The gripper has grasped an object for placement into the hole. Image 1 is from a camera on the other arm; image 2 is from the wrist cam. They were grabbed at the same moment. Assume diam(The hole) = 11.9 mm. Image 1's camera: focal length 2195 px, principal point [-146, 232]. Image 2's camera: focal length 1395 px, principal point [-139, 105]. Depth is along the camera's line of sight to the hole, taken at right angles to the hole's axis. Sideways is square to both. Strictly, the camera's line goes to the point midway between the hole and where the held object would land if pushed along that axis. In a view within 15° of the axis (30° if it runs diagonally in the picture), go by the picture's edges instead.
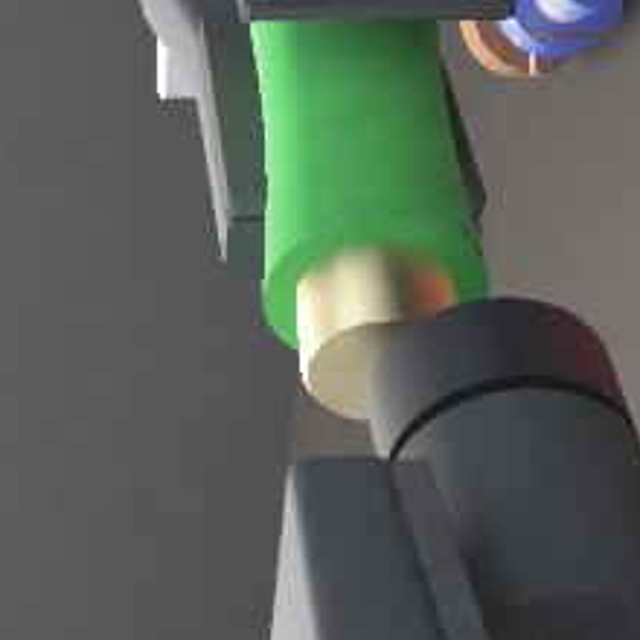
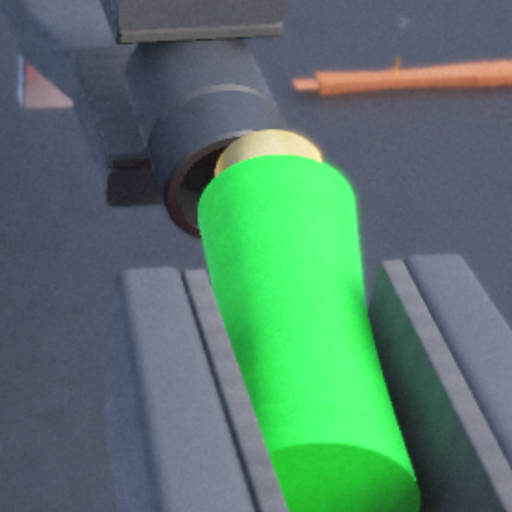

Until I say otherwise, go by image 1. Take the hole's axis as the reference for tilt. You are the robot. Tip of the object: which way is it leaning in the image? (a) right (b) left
b
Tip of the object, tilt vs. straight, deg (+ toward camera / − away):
-8°
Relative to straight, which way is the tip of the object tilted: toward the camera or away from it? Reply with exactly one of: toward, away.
away
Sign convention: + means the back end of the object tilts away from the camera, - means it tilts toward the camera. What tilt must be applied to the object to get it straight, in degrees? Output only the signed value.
+8
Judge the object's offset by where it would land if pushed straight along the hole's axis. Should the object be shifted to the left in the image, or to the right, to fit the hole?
It should be shifted to the right.
